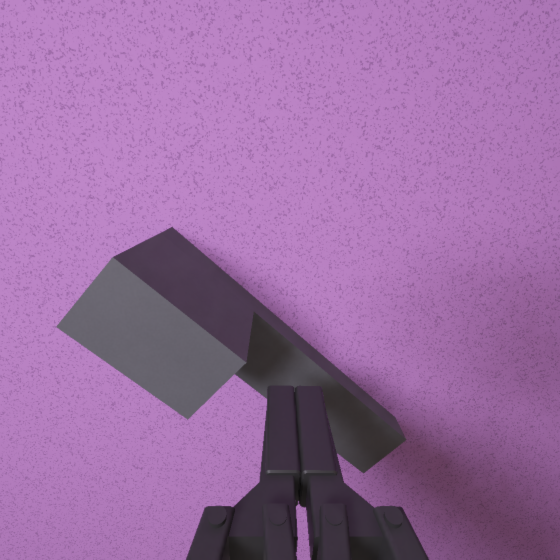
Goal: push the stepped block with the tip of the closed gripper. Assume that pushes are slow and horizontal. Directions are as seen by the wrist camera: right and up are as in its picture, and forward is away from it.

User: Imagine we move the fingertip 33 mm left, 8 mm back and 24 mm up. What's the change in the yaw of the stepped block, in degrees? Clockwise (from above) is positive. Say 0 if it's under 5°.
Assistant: 0

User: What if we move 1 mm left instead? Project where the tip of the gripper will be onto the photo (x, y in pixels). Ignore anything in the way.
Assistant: [292, 401]

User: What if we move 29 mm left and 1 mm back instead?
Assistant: [220, 402]

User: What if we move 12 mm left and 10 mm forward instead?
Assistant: [264, 392]
